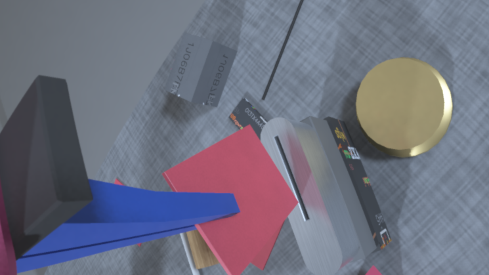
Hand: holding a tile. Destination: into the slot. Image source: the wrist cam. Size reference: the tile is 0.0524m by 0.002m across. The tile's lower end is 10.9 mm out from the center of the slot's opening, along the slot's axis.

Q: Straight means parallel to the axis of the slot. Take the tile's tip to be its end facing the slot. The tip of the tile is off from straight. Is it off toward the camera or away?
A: away

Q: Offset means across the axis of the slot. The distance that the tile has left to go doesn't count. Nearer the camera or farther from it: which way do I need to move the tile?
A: Nearer the camera.

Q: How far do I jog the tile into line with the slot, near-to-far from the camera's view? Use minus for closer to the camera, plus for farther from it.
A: -5.7 mm

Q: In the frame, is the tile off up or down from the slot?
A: up

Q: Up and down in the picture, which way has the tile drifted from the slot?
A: Up

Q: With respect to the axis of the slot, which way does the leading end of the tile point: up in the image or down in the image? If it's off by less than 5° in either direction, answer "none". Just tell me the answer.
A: Up

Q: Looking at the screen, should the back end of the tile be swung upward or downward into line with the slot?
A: upward

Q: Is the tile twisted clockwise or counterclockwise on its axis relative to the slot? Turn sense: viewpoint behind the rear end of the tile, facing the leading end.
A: Counterclockwise

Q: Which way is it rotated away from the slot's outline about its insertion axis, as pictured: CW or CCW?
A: CCW
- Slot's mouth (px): (291, 177)
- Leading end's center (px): (273, 164)
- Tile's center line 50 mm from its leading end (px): (231, 200)
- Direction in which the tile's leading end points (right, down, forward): [0.46, -0.32, 0.83]
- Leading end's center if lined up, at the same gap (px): (282, 177)
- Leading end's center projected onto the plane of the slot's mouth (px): (282, 164)
